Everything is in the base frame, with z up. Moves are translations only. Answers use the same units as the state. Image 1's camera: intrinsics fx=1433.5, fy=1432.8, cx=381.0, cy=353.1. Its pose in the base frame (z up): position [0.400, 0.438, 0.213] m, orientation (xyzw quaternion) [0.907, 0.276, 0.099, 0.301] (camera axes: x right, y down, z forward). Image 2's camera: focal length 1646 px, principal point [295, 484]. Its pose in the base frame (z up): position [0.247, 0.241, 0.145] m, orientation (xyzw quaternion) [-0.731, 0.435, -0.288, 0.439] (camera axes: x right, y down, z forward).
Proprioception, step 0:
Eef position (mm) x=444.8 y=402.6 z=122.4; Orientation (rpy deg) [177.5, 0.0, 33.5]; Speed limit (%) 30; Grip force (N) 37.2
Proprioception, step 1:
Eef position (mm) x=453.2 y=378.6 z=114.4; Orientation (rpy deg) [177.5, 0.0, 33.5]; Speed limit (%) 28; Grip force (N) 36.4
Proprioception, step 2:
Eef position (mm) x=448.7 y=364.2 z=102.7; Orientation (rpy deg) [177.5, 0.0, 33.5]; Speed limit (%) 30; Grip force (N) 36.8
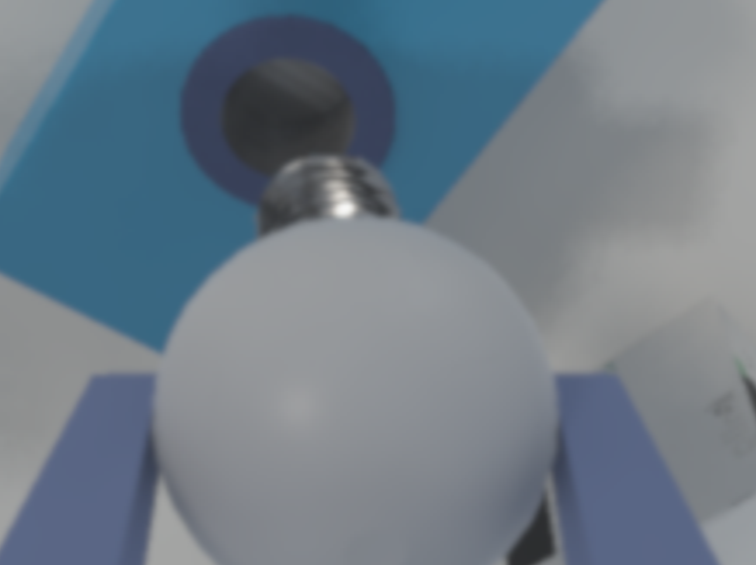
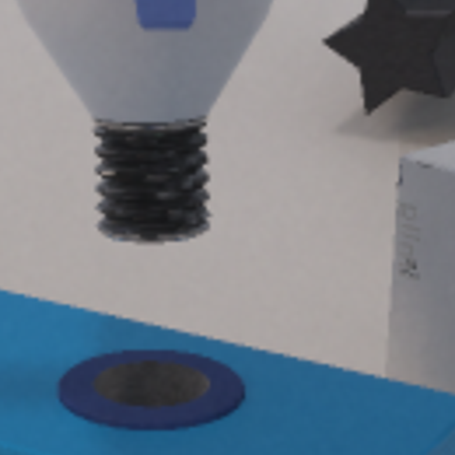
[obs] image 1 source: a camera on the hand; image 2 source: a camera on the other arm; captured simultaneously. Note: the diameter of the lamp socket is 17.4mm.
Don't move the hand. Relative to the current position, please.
x=0.0 y=0.0 z=0.0
